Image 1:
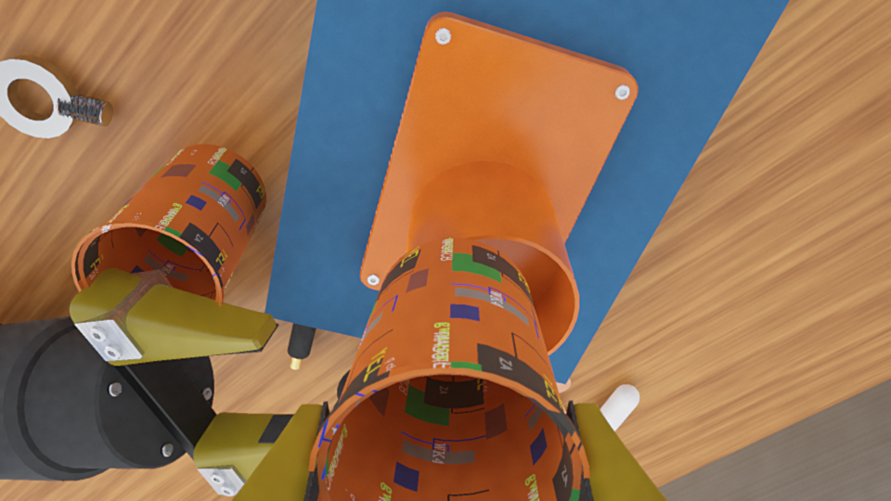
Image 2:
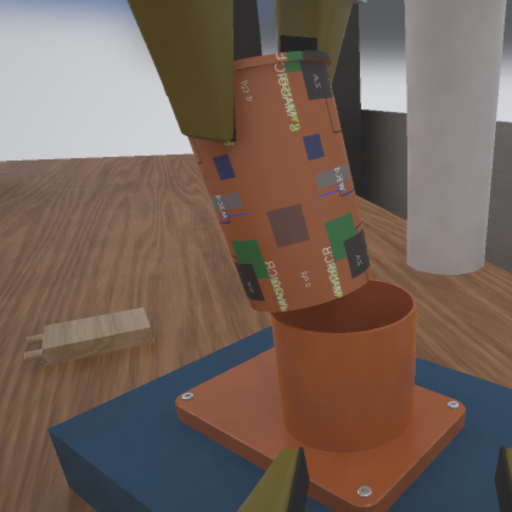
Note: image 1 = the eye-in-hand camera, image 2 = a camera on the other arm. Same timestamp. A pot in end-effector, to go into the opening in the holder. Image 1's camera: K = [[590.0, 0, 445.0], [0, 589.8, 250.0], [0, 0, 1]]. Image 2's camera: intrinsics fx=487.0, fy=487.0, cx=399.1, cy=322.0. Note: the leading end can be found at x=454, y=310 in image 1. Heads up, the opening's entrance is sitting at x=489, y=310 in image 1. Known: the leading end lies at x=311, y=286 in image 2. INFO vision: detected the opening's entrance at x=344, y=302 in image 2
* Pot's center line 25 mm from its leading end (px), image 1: x=452, y=358
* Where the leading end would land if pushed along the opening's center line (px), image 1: x=454, y=291
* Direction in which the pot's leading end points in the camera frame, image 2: [0.20, 0.90, 0.38]
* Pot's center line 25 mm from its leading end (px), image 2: x=290, y=214
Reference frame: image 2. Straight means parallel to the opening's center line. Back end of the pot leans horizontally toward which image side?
Left
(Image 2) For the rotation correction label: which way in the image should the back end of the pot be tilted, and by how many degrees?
Right, 12°
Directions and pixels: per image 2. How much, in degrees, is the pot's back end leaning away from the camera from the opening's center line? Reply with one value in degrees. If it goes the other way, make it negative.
4
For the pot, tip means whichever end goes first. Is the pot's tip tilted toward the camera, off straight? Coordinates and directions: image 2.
Yes.
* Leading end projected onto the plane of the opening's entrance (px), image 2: x=313, y=310
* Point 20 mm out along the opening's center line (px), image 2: x=342, y=249
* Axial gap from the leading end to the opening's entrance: 9 mm
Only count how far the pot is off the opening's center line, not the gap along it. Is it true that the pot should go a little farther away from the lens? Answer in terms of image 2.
Yes
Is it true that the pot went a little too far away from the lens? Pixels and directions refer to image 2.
No
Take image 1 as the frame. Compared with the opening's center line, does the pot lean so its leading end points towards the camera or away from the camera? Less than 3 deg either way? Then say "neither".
Away
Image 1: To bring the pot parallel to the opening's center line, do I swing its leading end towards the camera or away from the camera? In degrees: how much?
12 deg towards
